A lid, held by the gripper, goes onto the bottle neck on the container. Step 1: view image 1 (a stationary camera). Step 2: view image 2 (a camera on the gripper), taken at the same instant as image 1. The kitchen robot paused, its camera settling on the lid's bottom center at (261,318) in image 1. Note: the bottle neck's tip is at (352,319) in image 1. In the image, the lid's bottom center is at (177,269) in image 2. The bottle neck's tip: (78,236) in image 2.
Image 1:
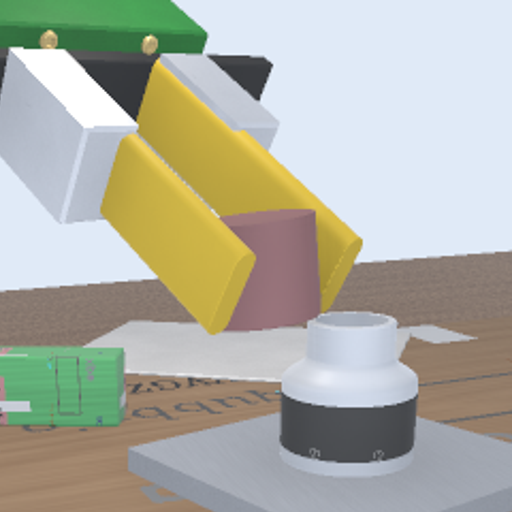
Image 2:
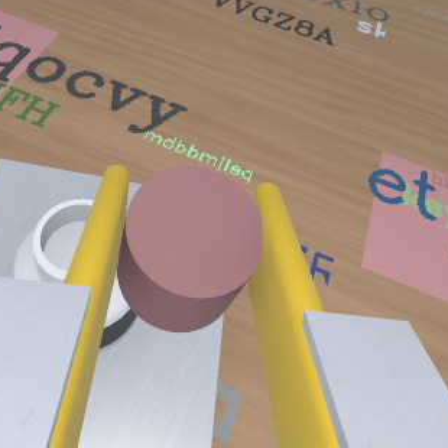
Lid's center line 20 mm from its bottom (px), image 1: (254,237)
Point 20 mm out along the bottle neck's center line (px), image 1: (355,242)
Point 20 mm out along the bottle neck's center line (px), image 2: (74,195)
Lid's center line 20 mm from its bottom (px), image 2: (192,235)
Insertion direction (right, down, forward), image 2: [-0.11, 0.67, 0.73]
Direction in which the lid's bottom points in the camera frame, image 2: [-0.18, 0.61, 0.77]
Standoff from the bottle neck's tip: 3 mm
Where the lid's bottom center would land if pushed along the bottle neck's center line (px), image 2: (176,274)
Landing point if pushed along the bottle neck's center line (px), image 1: (261,329)
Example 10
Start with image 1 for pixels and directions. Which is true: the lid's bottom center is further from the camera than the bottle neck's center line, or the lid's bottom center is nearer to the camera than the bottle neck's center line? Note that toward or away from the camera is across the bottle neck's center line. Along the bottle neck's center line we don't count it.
Nearer
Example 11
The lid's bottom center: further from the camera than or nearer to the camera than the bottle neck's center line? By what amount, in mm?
Nearer, 14 mm
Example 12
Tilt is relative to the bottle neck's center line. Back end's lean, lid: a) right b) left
b
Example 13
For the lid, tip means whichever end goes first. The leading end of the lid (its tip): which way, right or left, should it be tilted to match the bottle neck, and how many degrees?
Left, 6°
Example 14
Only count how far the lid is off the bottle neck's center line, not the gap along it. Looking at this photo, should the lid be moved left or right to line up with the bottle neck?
It should be moved right.
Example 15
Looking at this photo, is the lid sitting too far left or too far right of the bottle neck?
It's sitting too far left.
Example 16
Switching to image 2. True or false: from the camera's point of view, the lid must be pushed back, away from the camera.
True
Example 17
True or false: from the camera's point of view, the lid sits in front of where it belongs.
True
